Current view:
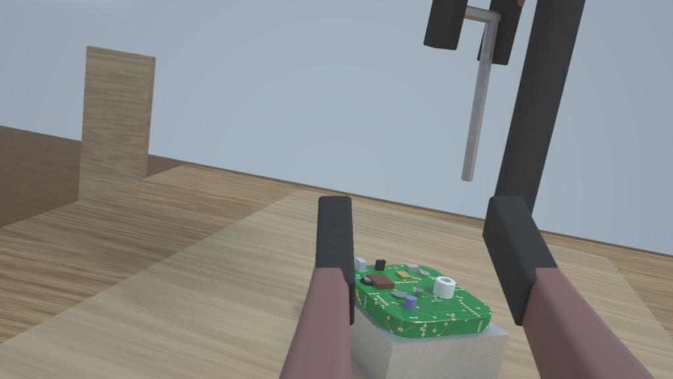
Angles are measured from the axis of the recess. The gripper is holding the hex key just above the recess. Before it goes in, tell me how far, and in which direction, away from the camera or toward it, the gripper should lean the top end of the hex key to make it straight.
2 degrees, away from the camera
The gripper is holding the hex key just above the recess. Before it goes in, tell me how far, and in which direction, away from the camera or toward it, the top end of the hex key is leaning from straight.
2 degrees, toward the camera
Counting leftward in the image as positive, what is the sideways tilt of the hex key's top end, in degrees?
3°
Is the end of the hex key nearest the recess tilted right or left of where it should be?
right
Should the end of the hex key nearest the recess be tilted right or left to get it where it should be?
left
